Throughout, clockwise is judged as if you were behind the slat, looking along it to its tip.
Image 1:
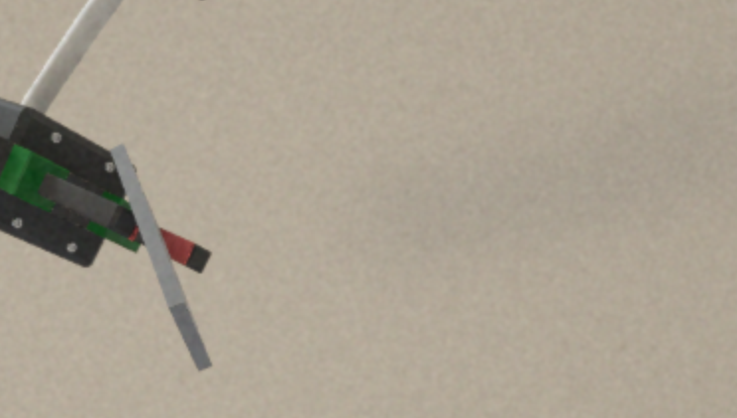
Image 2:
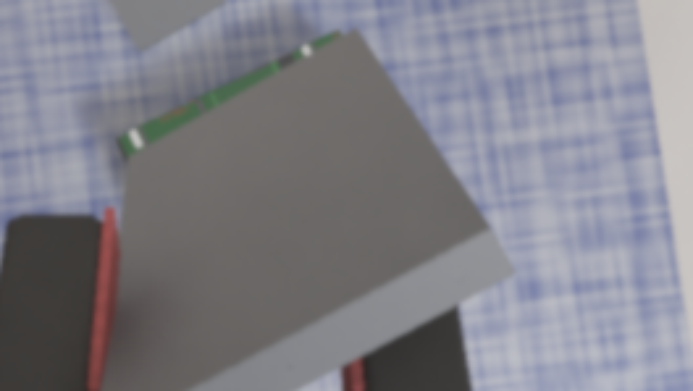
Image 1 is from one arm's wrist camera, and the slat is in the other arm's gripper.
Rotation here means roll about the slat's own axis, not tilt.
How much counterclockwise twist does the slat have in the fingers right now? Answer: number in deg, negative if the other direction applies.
30.2

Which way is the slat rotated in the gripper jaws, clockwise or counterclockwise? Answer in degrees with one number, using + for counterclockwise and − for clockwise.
30.2
